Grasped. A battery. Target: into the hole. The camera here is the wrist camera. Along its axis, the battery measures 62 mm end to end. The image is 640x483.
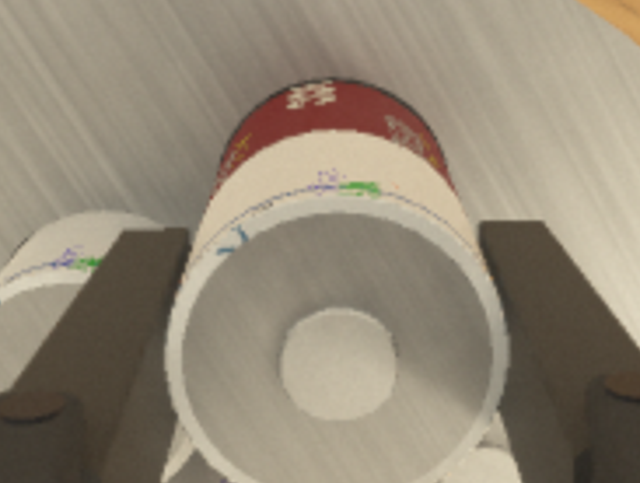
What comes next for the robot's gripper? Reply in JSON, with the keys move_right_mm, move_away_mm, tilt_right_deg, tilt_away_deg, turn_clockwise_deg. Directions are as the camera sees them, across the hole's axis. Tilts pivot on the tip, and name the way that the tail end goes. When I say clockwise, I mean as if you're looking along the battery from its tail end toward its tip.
{"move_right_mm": 0.0, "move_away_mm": -0.2, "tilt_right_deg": 0, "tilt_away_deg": 0, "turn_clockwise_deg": 0}
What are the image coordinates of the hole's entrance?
(333, 193)
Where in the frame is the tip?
(334, 195)
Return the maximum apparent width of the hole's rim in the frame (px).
234 px
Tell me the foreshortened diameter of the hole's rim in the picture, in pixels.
224 px
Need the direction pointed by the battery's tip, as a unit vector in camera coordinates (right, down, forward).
[-0.08, -0.28, 0.96]
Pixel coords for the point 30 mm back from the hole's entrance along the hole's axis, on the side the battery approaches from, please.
(335, 258)
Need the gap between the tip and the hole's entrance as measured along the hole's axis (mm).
0.2 mm
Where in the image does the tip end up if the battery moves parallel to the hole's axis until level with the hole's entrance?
(334, 195)
